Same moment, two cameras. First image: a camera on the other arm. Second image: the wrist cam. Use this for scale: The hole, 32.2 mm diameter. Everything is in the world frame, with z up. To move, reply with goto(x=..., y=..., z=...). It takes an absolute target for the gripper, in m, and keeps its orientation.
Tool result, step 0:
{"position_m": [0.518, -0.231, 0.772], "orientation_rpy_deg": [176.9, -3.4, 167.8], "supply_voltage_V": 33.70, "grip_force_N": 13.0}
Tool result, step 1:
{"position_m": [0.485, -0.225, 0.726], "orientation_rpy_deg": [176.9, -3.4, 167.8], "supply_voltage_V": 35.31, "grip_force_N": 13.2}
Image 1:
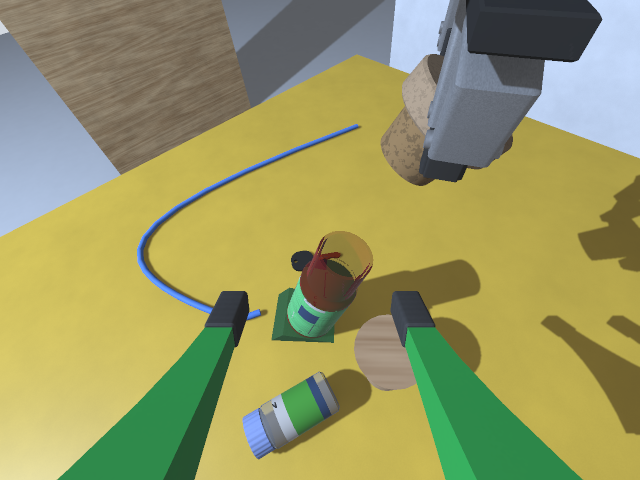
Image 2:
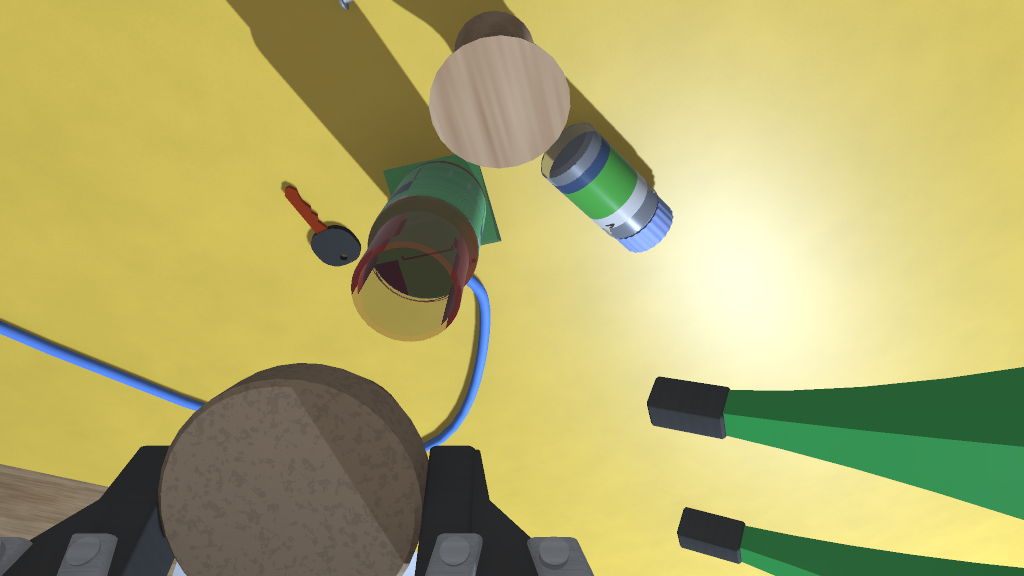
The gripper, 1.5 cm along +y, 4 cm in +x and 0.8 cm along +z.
goto(x=0.525, y=-0.210, z=0.734)

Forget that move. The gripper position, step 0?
[0.518, -0.231, 0.772]

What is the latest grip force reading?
13.2 N
